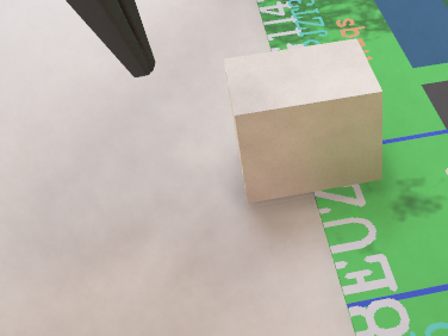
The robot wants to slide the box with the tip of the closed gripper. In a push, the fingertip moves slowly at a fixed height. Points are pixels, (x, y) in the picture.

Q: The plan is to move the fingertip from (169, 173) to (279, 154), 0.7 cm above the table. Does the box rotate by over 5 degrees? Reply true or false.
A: false
